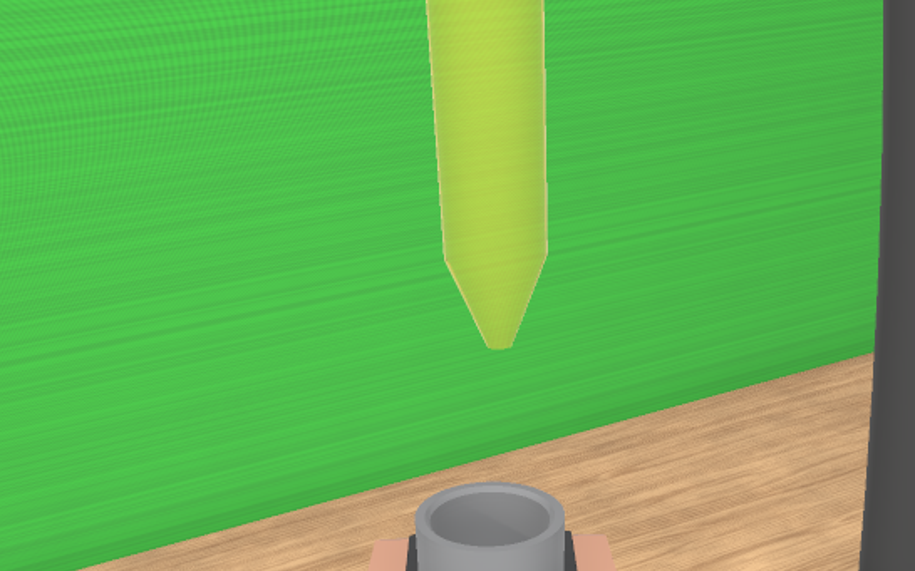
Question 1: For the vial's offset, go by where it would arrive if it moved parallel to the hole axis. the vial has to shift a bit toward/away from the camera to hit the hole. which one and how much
toward, 25.3 mm
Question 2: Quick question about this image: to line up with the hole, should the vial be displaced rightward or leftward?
It should be displaced leftward.
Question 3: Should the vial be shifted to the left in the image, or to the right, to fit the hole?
It should be shifted to the left.
